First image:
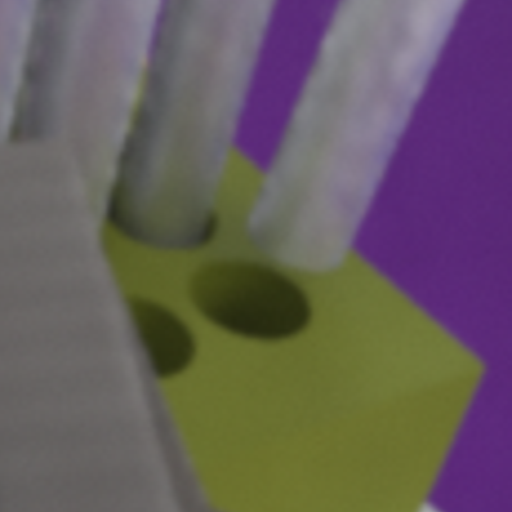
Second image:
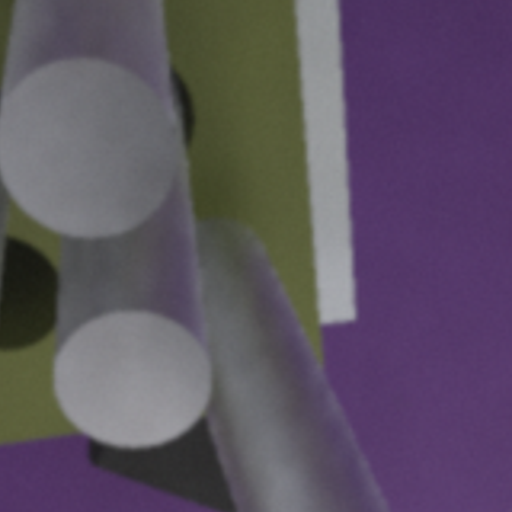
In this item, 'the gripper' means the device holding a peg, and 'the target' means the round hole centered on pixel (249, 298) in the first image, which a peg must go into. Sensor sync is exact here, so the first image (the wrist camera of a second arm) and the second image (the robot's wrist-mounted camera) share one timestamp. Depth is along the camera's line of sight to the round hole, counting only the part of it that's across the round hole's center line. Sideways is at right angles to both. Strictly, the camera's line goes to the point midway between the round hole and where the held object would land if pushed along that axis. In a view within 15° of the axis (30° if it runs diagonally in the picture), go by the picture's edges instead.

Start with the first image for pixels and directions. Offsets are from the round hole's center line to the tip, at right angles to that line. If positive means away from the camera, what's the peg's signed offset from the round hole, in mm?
+7.7 mm

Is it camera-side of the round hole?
No.

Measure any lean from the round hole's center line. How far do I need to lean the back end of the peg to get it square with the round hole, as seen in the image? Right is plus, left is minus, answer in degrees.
-4°

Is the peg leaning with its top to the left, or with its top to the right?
Top to the right

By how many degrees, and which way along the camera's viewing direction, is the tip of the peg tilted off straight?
5° toward the camera

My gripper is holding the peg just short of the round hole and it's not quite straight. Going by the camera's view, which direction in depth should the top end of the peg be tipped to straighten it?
Toward the camera

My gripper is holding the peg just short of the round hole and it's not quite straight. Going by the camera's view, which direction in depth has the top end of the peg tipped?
Away from the camera

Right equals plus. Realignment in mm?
-3.1 mm
